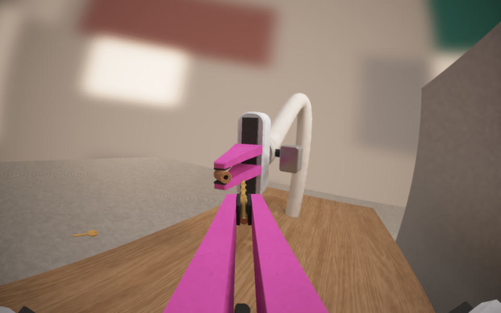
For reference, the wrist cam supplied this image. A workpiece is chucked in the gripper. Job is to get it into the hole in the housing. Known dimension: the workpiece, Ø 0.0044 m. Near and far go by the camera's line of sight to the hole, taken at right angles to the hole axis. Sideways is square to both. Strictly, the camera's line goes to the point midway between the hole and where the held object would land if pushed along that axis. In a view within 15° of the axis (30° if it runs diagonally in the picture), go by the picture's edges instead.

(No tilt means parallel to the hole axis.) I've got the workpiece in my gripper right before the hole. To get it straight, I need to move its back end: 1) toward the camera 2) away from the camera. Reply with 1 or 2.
2
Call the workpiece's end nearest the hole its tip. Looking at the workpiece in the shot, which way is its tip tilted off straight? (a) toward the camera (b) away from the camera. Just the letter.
b
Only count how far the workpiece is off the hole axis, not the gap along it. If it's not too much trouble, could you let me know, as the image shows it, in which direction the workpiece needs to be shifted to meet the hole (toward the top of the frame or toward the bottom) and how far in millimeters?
Toward the bottom of the frame, 3 mm
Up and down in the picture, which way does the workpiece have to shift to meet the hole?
Down
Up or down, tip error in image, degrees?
Up 18°
